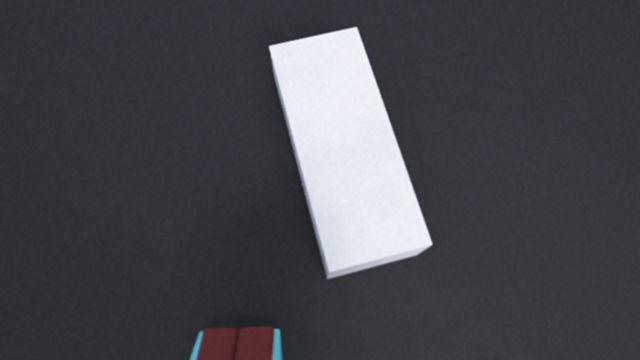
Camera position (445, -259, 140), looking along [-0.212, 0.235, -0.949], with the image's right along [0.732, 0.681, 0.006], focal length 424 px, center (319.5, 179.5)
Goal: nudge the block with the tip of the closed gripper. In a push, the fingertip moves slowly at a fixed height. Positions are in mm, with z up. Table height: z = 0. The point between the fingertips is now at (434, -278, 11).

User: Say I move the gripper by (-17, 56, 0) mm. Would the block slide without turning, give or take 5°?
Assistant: No
